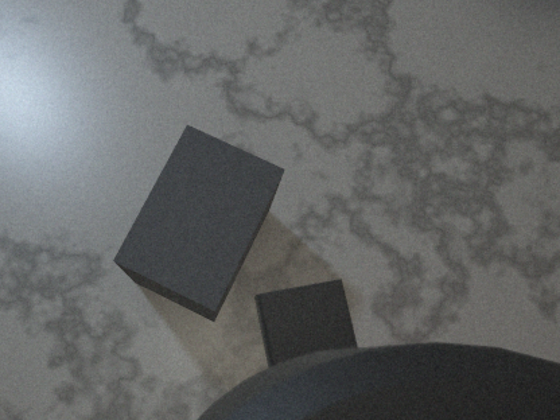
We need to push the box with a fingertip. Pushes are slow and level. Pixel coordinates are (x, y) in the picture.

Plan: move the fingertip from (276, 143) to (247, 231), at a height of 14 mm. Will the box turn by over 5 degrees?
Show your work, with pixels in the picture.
In the picture, it goes mostly down.
The center of mass is at (202, 232). Projected to the push's height, it's at (202, 240).
The push's line passes right of the center of mass.
Pushing down, right of the center of mass, turns it clockwise.
Answer: Yes
